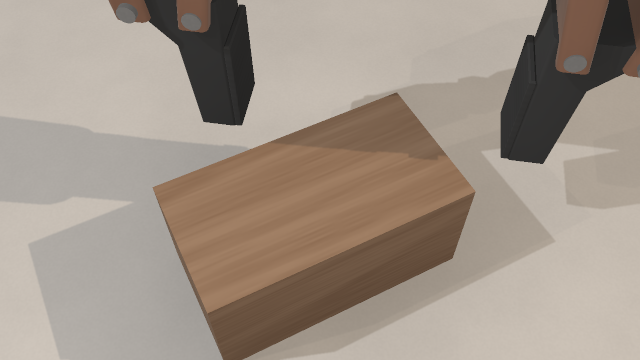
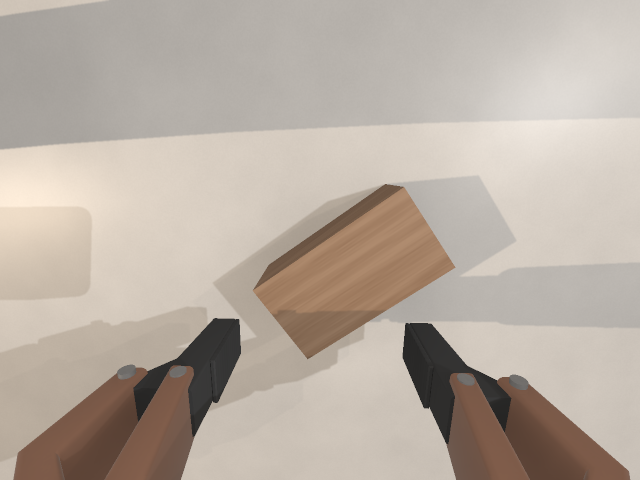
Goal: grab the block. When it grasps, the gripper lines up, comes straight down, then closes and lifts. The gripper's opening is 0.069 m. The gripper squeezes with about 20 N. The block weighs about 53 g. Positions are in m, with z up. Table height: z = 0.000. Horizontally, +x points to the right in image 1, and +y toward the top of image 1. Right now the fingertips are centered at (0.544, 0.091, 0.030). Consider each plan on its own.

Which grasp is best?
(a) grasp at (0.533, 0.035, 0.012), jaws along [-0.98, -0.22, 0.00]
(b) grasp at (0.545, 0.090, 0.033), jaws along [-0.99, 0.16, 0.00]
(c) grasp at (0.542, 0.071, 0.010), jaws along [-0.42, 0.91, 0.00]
(c)
